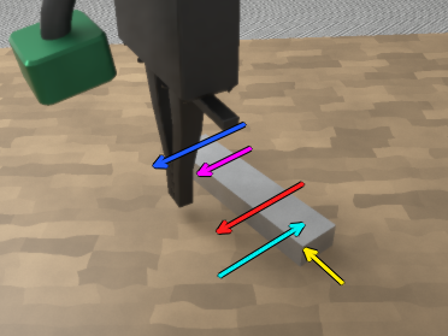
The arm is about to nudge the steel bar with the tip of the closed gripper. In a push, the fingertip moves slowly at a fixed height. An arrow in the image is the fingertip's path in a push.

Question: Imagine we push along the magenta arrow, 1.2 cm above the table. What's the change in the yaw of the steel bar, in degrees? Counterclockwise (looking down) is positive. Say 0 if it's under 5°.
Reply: 29
